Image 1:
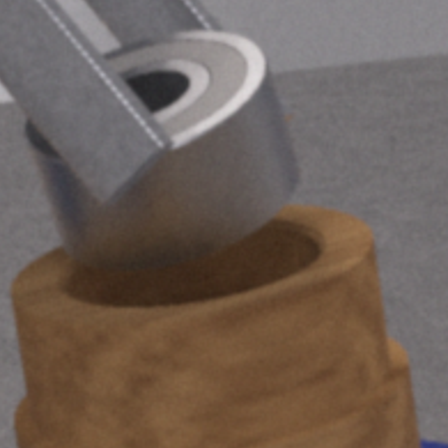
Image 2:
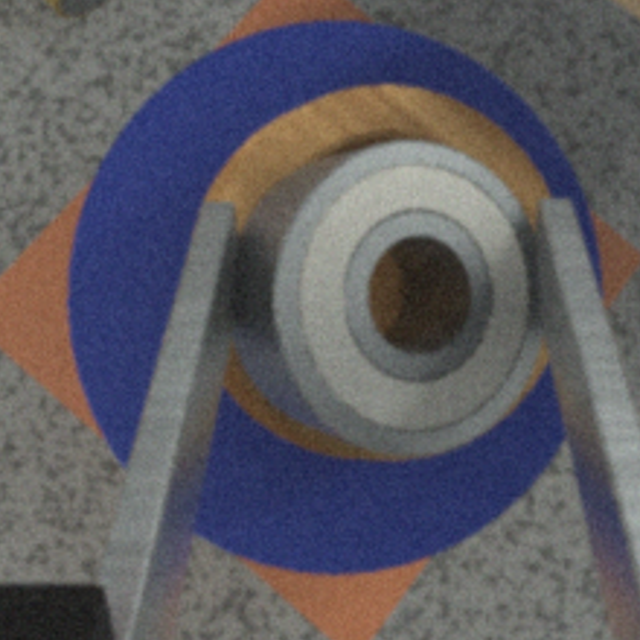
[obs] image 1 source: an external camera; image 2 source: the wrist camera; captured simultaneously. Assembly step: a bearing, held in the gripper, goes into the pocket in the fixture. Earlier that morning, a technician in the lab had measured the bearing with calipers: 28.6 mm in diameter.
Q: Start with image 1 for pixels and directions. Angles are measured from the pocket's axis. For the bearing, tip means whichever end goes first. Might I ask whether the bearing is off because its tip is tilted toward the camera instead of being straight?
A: No
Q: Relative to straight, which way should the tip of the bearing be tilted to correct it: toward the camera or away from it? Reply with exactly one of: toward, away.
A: toward
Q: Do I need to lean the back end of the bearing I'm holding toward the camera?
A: No.
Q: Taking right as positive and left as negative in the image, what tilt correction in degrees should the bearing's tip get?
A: -8.7°
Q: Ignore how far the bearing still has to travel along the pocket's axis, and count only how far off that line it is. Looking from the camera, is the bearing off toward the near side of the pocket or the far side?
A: Far side
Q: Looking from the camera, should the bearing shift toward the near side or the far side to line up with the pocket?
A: Near side
